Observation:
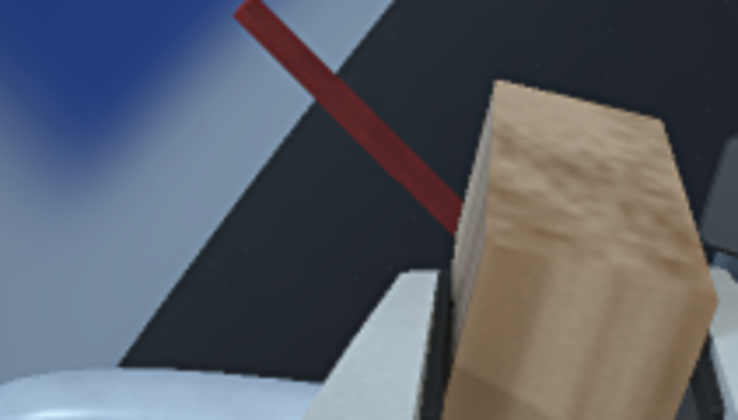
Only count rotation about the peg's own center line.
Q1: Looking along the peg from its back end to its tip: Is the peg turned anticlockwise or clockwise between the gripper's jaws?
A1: clockwise

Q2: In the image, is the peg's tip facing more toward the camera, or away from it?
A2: away
